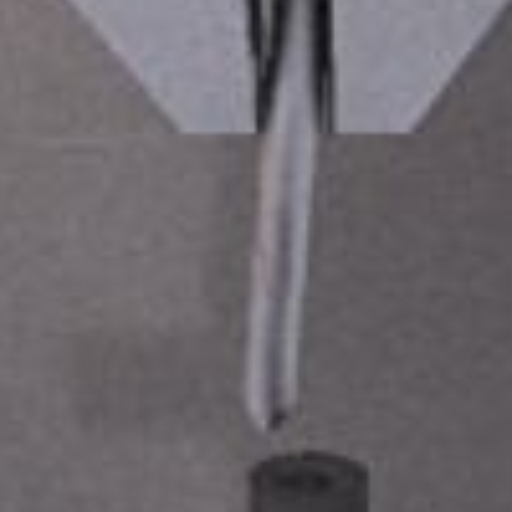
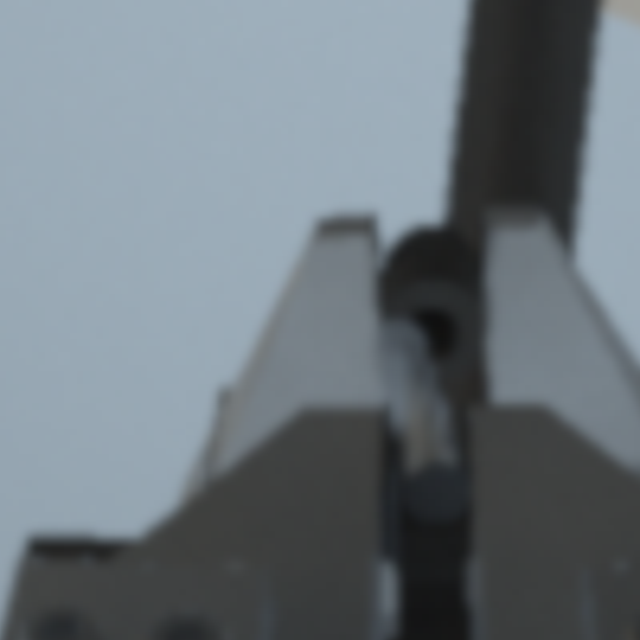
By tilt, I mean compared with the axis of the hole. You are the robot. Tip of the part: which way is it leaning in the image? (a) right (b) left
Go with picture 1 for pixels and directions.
b
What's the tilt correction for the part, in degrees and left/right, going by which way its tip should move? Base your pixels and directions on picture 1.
5° right
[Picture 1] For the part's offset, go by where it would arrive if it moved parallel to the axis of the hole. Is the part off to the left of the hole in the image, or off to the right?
It's off to the left.
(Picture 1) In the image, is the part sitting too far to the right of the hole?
No
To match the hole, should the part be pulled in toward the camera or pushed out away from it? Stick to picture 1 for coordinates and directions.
Pulled in
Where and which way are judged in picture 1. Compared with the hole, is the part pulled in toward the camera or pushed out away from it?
Pushed out
